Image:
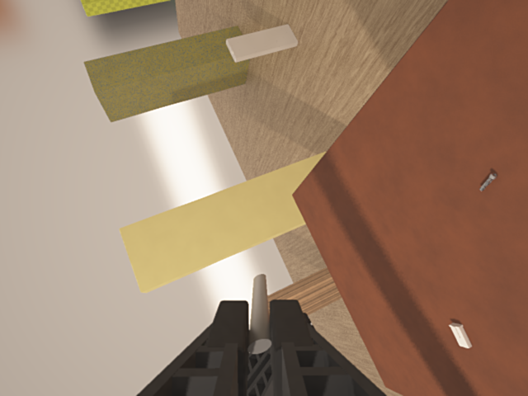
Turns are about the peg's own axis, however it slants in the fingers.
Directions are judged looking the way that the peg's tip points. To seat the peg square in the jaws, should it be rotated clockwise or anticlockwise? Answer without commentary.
Clockwise
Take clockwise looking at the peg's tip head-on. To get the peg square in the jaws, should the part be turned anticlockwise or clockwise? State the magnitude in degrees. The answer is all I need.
21° anticlockwise
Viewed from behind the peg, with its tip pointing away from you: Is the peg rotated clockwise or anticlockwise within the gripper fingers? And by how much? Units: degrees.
21° anticlockwise
